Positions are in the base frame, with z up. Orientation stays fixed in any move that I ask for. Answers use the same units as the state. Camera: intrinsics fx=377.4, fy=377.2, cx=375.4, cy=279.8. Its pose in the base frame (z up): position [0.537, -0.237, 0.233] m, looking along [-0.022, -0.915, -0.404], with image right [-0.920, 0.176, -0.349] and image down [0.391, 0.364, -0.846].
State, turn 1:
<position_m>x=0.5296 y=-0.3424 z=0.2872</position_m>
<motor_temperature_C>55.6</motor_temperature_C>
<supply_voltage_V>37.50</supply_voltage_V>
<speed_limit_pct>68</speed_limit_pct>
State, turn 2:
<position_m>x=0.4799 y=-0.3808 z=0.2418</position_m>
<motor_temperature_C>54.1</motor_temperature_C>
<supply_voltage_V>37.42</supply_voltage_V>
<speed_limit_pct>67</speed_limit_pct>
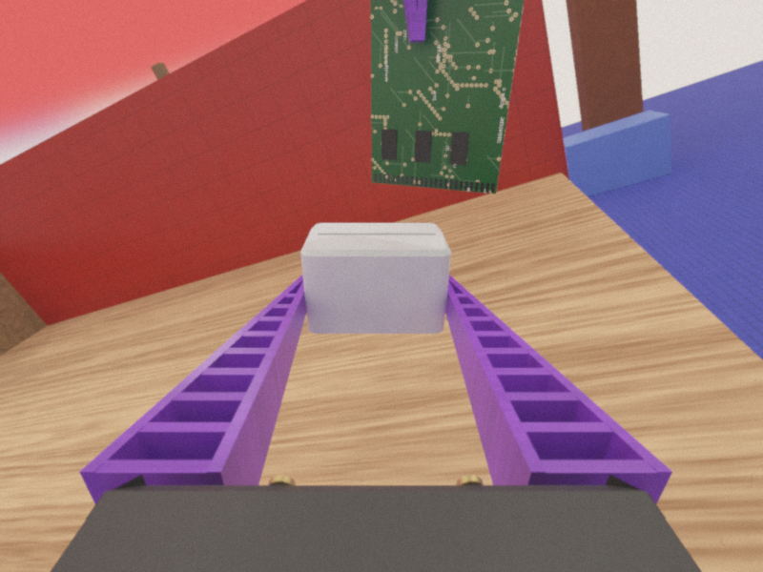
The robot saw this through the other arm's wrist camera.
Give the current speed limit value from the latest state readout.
67%
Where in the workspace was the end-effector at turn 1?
x=0.5296 y=-0.3424 z=0.2872
